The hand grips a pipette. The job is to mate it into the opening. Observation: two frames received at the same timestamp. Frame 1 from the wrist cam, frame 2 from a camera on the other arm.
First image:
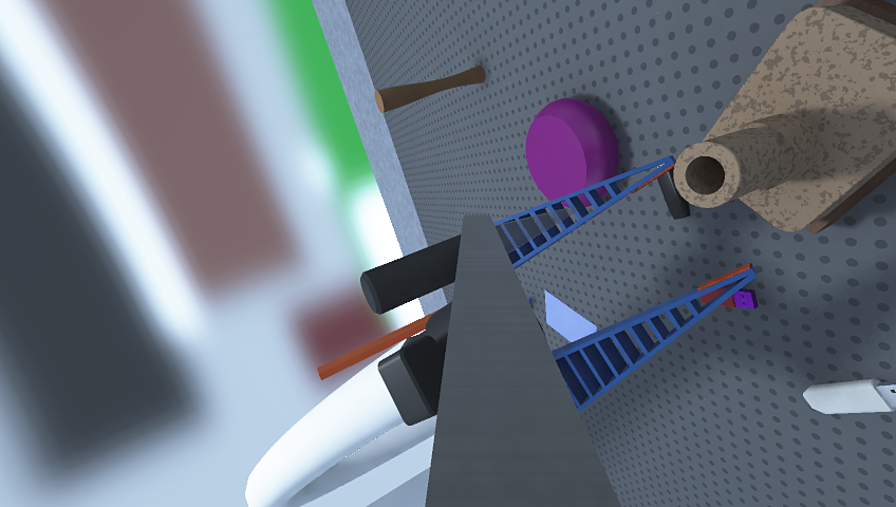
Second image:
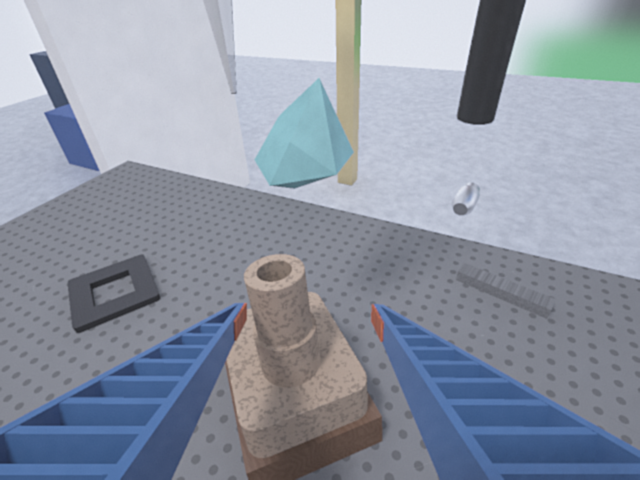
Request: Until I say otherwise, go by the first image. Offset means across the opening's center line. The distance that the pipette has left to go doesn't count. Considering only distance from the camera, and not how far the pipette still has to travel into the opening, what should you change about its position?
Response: Move it farther from the camera

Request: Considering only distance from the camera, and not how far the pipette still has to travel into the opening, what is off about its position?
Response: It is too close to the camera

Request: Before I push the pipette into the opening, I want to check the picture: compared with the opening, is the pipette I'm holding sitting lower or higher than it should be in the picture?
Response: higher

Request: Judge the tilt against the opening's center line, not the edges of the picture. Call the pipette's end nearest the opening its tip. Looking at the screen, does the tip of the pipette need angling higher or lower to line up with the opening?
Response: Lower

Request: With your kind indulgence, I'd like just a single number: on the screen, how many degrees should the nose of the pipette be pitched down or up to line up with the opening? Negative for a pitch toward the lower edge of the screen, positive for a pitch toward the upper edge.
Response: -3°

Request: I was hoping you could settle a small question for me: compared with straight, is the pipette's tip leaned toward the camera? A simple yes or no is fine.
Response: Yes
